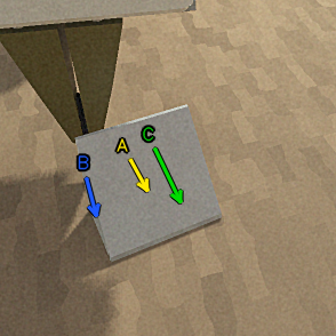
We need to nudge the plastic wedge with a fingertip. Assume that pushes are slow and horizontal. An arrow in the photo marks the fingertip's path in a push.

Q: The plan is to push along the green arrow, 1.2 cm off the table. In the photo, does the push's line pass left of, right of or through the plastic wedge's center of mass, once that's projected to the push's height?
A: Right of it

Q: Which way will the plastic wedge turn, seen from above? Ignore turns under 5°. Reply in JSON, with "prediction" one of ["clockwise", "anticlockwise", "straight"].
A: {"prediction": "clockwise"}
